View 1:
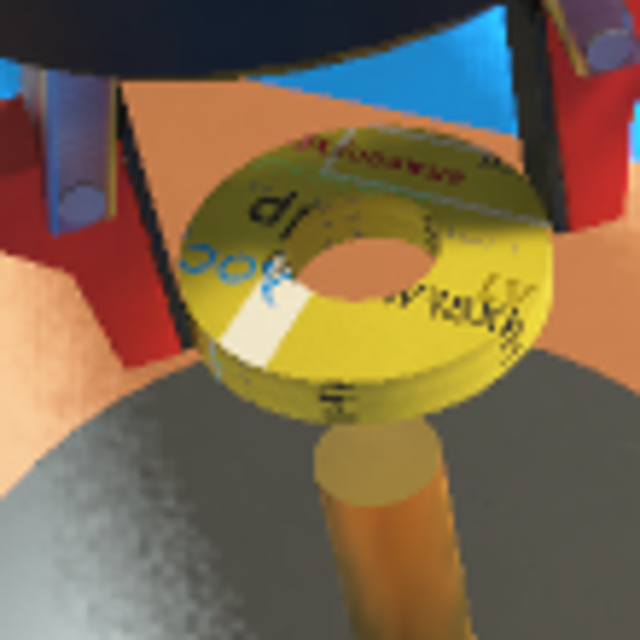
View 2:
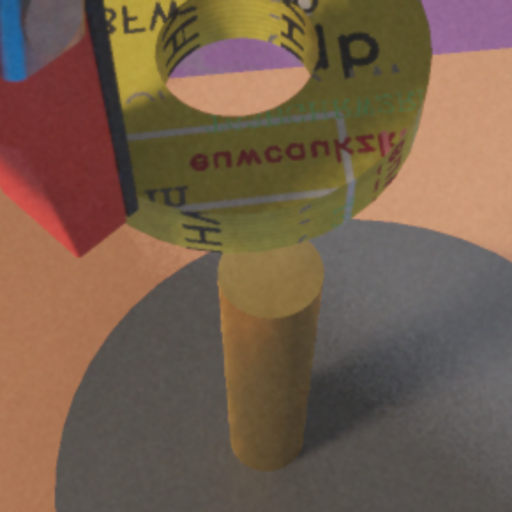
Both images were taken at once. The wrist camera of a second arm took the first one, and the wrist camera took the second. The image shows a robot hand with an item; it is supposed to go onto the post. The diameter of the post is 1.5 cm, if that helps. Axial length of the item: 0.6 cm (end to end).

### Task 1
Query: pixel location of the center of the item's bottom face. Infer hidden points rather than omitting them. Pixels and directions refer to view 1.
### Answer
(368, 290)
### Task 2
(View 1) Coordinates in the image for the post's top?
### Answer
(376, 456)
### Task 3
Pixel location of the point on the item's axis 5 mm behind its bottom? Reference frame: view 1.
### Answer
(364, 255)
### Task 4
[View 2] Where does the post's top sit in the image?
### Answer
(270, 271)
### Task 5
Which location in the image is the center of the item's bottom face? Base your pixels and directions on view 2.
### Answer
(238, 98)
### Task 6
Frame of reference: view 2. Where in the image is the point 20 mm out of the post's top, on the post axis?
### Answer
(273, 167)
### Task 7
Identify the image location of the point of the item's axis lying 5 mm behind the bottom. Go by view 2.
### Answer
(236, 59)
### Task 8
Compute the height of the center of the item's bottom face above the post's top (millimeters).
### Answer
29.0 mm
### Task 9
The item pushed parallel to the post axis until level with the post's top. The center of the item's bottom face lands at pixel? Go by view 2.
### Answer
(243, 266)
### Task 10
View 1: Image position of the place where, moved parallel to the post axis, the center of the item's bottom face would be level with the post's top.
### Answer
(401, 472)
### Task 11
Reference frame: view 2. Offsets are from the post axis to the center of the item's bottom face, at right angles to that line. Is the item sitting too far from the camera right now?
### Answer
Yes
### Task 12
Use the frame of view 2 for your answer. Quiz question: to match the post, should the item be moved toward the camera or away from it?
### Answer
Toward it
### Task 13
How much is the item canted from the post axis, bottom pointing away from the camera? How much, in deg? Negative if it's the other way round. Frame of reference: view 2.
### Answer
2
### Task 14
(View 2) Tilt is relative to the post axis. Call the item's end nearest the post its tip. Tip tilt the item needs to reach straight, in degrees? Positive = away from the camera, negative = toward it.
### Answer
-2°
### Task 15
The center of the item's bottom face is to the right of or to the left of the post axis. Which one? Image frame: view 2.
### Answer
Left
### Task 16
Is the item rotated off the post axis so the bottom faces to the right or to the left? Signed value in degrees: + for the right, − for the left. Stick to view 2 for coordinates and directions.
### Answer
1
